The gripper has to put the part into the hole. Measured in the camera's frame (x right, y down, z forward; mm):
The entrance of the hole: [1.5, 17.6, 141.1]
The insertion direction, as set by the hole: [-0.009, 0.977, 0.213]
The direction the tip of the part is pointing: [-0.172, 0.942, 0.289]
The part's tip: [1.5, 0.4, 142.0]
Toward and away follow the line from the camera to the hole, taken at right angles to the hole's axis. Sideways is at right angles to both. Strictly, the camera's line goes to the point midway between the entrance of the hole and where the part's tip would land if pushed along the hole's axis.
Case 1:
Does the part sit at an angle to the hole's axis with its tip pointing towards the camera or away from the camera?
Away

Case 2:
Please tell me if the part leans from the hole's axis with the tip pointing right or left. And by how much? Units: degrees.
Left, 9 degrees

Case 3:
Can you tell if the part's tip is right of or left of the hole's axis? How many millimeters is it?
Left, 0.1 mm

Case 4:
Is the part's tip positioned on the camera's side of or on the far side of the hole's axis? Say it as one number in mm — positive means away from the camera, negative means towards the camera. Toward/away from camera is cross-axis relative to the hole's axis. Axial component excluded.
4.5
